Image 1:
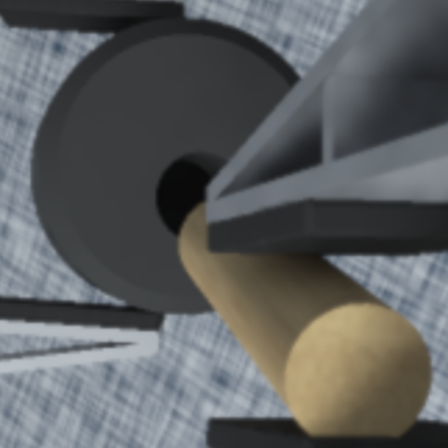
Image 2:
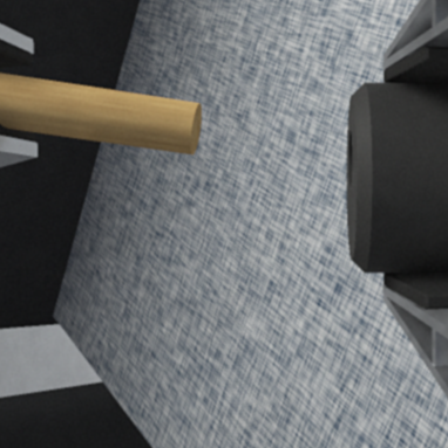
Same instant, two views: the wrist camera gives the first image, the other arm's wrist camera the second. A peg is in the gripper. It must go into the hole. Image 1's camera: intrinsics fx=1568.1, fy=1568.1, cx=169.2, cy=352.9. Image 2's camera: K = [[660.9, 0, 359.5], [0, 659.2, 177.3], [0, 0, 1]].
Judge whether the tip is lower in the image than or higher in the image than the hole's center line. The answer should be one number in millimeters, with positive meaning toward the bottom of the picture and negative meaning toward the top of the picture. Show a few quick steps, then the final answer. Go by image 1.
Tip at (226, 244), hole at (200, 197)
Gap along the axis ≈ 29.4 mm
Pushed straight in, it lands at (187, 243)
Its miss has a component of 45.1 px toward the bottom of the picture
Scale that way ≈ 8.23 px/mm
Offset = 45.1 / 8.23 = 5.5 mm
=> +5.5
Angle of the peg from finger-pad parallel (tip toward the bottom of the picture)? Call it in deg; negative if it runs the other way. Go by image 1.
-12
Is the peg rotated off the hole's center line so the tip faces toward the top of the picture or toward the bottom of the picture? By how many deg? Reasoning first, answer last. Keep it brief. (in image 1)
Tip at (226, 244)
50 mm back along its center line: (326, 345)
If it were straight, that would be at (341, 247)
The difference has a component of 98.2 px toward the bottom of the picture
At about 13.84 px/mm, that's 98.2 / 13.84 = 7.1 mm
Its tail end leans asin(7.1 / 50) = 8° that way, so its tip points toward the top of the picture
=> Up, 8 degrees
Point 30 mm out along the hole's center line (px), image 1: (244, 190)
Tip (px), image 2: (196, 129)
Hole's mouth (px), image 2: (350, 158)
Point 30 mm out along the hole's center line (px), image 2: (194, 158)
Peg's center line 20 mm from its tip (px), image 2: (89, 113)
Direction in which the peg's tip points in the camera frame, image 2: [0.99, 0.14, 0.08]
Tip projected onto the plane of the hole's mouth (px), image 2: (350, 129)
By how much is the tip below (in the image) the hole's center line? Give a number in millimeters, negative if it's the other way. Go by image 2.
-5.7
